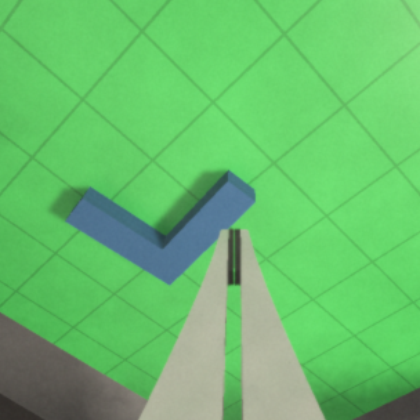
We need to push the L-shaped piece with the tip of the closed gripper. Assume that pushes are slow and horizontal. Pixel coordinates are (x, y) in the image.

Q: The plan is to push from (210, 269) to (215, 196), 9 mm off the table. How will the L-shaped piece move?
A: It slides, and turns counterclockwise by about 20° (seen from above).

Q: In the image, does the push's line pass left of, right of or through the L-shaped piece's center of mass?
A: Right of it

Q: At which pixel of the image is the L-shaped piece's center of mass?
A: (165, 230)

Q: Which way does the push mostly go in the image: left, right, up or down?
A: up
